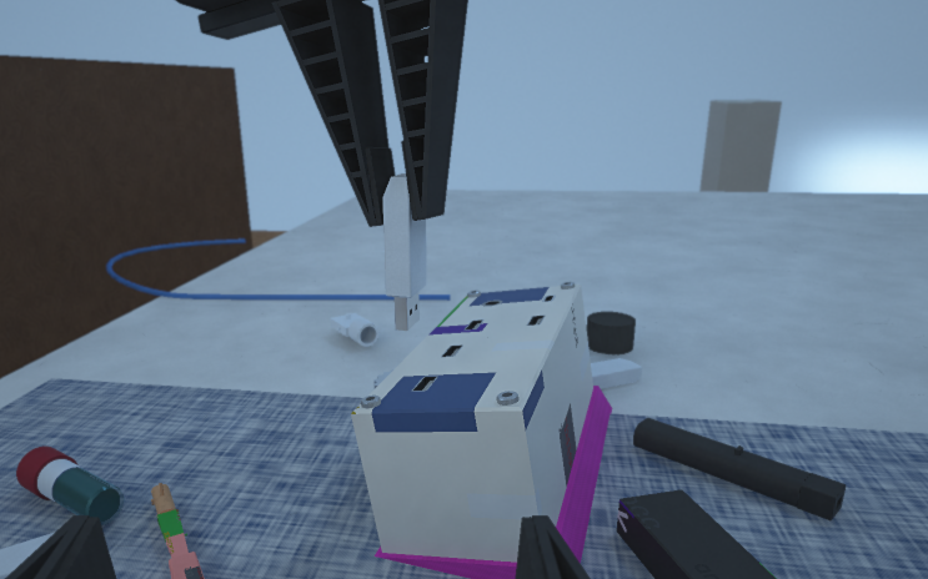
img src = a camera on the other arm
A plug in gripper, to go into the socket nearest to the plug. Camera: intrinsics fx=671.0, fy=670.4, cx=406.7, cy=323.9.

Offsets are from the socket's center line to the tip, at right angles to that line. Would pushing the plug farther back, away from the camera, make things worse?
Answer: No
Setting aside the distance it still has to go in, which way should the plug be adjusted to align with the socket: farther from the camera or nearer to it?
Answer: Farther
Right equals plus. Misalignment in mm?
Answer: -2.1 mm
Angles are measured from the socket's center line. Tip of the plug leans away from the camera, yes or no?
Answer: Yes
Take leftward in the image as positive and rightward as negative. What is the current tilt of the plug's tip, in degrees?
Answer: 9.2°
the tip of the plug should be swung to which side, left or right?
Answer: right
